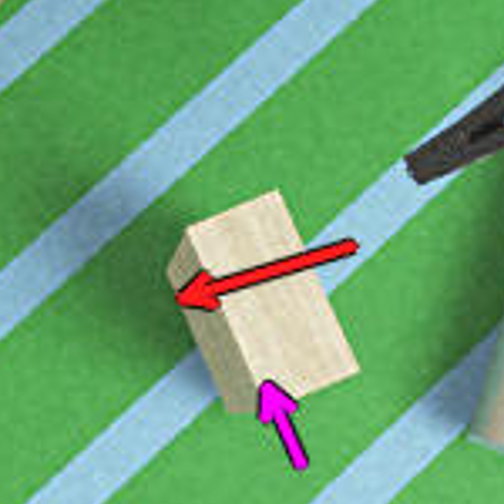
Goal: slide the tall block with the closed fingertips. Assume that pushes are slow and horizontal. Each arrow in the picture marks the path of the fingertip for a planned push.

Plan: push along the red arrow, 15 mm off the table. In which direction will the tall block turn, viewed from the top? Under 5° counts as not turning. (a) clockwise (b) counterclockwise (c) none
b
